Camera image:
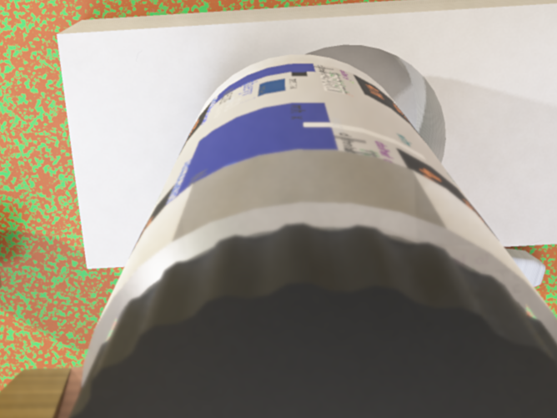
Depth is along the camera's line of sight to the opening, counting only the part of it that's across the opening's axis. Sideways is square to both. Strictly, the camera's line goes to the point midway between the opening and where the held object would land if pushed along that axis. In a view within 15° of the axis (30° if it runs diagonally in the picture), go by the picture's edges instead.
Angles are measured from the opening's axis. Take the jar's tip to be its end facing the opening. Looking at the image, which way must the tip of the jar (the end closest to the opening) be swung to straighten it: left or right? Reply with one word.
left

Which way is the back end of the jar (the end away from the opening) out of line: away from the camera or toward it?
Toward it

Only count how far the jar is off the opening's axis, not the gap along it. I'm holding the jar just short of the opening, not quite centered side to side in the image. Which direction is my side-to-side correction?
Rightward.

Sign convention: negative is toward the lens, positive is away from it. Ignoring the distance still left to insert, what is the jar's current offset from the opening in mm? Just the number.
-10

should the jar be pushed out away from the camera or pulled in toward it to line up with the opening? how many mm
pushed out away from the camera, 10 mm
